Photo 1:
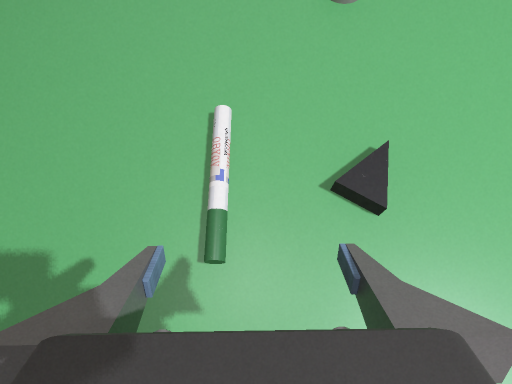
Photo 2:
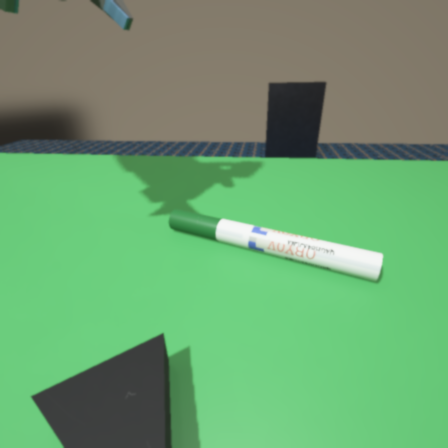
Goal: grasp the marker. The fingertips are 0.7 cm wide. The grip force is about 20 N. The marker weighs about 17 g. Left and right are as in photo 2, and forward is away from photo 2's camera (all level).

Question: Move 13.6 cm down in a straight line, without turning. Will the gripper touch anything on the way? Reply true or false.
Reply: true
